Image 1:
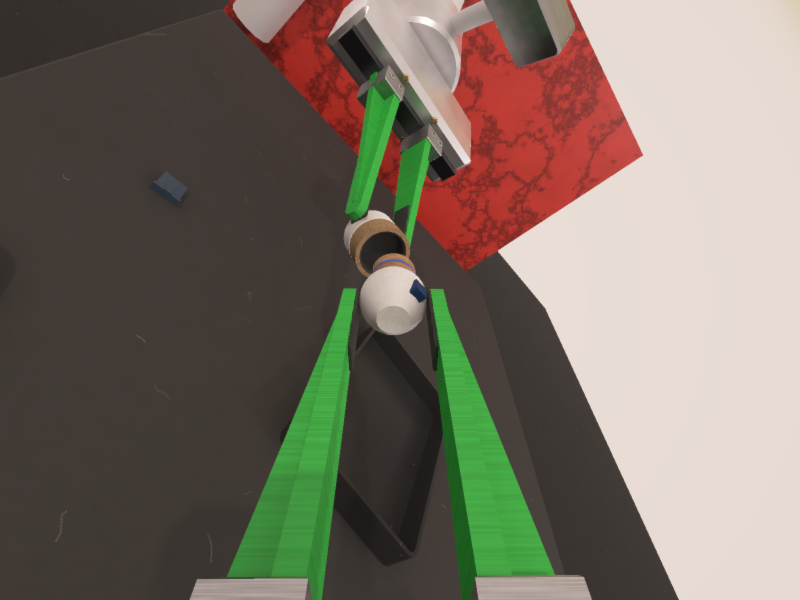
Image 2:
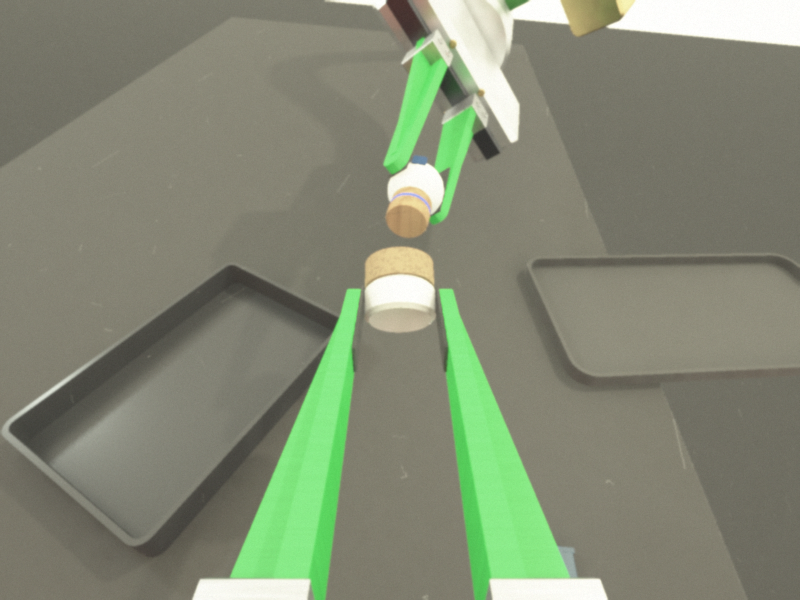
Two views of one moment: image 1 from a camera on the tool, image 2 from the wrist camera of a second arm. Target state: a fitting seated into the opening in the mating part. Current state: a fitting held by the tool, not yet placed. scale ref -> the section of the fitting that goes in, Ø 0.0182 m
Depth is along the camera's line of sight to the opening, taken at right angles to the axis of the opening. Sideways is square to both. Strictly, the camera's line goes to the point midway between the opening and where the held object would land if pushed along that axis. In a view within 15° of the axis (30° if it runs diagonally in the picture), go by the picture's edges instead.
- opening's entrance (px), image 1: [383, 254]
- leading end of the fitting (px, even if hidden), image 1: [393, 272]
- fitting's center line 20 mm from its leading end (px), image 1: [393, 297]
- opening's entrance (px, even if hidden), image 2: [399, 265]
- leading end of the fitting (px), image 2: [406, 221]
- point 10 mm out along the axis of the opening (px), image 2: [398, 244]
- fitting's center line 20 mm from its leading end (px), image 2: [414, 194]
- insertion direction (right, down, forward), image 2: [0.02, 0.90, -0.44]
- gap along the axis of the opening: 21.6 mm
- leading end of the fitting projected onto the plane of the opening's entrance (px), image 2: [407, 265]
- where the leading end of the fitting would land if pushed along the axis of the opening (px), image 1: [378, 250]
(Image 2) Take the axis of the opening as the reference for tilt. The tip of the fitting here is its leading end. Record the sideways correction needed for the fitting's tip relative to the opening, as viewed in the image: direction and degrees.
Right, 12°
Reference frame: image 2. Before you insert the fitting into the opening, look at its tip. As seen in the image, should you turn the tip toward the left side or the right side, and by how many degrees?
The right side, 12 degrees
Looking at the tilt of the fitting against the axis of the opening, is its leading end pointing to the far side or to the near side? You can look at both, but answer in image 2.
near side
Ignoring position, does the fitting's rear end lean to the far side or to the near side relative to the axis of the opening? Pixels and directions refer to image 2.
far side
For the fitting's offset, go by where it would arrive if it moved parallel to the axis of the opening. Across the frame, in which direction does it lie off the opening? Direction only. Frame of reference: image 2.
right
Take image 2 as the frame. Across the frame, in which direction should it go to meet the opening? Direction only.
left
